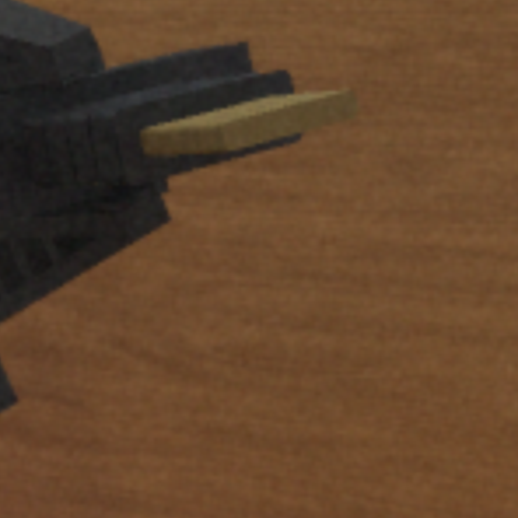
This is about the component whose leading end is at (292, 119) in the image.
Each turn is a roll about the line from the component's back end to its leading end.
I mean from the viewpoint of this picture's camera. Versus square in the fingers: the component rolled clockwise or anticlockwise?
Clockwise

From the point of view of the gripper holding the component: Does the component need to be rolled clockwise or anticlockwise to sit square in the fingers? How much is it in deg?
13° clockwise

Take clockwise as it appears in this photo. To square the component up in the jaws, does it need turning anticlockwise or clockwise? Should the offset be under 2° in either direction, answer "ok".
Anticlockwise
